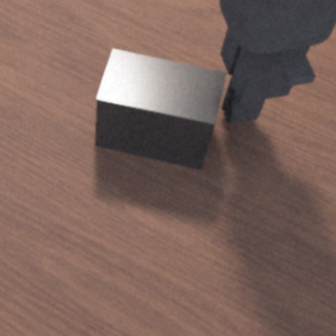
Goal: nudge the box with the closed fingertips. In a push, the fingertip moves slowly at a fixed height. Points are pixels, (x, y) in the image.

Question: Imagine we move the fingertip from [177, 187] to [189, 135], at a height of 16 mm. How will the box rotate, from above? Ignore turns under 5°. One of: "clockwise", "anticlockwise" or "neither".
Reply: anticlockwise
